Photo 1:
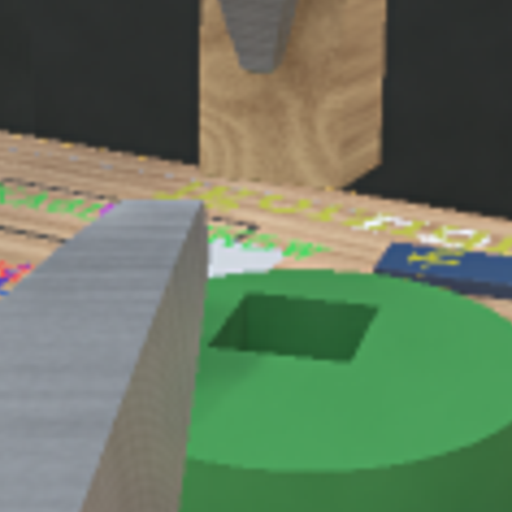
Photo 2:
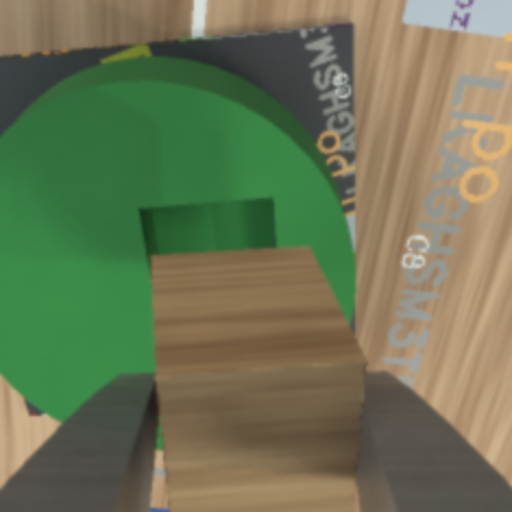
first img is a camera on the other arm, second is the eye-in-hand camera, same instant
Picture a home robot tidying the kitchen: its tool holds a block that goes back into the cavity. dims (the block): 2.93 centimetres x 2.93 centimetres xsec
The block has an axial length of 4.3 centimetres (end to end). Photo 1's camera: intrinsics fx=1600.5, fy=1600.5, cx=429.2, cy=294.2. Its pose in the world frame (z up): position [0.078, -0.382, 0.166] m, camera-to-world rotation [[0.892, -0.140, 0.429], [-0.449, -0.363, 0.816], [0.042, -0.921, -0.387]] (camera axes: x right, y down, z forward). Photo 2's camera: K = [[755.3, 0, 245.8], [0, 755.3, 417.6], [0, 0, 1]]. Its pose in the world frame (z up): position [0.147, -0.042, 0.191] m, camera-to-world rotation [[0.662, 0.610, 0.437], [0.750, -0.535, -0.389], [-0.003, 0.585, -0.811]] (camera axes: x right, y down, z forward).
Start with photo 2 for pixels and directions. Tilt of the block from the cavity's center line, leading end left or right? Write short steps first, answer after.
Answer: Leading end at (232, 321)
30 mm back along its center line: (252, 406)
If it were straight, that would be at (229, 410)
The difference has a component of 22.3 px right
At about 6.15 px/mm, that's 22.3 / 6.15 = 3.6 mm
Its back end leans asin(3.6 / 30) = 7° that way, so its leading end points left
=> Left

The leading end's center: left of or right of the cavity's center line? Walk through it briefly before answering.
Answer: Leading end at (232, 321), cavity at (213, 265)
Gap along the axis ≈ 32.6 mm
Pushed straight in, it lands at (235, 253)
Its miss has a component of 21.1 px right
Scale that way ≈ 4.33 px/mm
Offset = 21.1 / 4.33 = 4.9 mm
=> Right

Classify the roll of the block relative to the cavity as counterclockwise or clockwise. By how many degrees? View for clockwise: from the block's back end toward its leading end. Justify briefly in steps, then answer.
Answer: Across its leading end, its midline runs from (157, 326) to (306, 316)
Matched to the cavity, that would run from (157, 331) to (306, 311)
So it's rolled about 4° clockwise
=> 4 degrees clockwise

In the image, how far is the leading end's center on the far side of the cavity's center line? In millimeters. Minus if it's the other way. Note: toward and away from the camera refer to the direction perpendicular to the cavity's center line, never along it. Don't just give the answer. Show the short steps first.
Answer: Photo 2: leading end at (232, 321), cavity at (213, 265)
Photo 1: leading end at (292, 170), cavity at (296, 325)
Let g be the gap along the axis, d the offset away from photo 2's camera, and s the offset to the right in photo 2
s ≈ 4.9 mm
In photo 2 it looks 10.2 mm out along the axis: 0.42 g + 0.91 d - 0.03 s = 10.2
In photo 1 it looks 32.2 mm out along the axis: 0.91 g - 0.16 d + 0.37 s = 32.2
Solving: g = 32.7 mm, d = -3.7 mm
=> -3.7
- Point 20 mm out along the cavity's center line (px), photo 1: (297, 237)
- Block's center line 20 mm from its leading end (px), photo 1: (294, 73)
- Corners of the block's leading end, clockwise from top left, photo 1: (199, 176), (249, 151), (379, 164), (339, 190)
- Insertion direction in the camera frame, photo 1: [-0.04, 0.92, 0.39]
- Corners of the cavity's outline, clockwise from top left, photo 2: (138, 208), (273, 197), (281, 318), (159, 327)
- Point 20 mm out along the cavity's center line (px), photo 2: (209, 305)
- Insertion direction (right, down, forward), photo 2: [0.00, -0.58, 0.81]
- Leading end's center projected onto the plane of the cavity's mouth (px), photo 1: (290, 314)
